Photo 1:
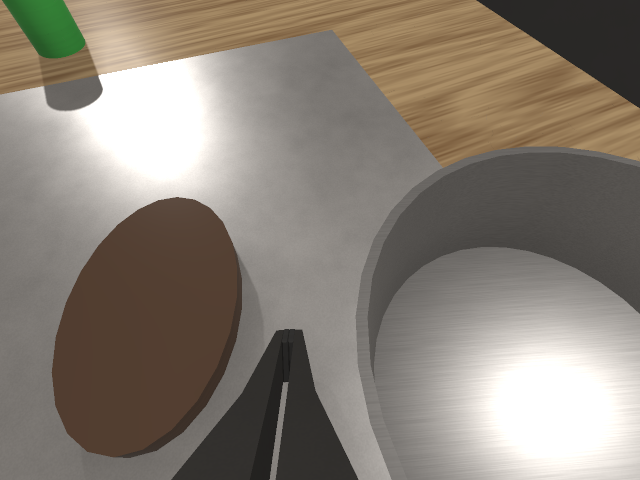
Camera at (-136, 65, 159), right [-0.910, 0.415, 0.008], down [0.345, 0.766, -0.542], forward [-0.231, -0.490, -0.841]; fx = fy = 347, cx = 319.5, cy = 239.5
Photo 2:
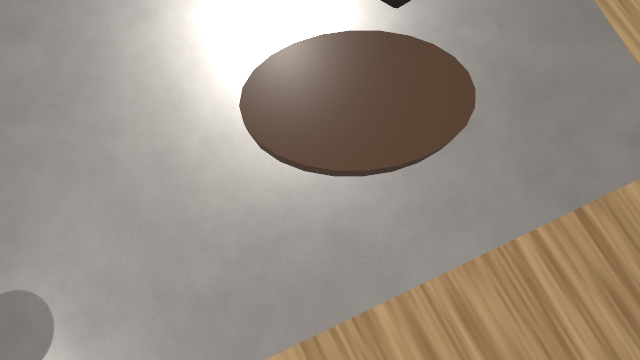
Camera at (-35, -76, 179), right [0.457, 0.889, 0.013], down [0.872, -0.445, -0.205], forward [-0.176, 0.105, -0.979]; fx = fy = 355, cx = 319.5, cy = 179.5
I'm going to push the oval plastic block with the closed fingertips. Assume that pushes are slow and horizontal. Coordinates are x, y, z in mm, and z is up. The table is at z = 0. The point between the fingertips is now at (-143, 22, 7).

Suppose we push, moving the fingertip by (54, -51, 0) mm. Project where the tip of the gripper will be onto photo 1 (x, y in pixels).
(142, 296)

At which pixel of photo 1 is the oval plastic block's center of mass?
(157, 305)

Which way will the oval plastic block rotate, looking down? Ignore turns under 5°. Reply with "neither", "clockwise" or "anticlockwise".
neither

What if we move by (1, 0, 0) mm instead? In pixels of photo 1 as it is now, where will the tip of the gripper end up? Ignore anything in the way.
(287, 348)
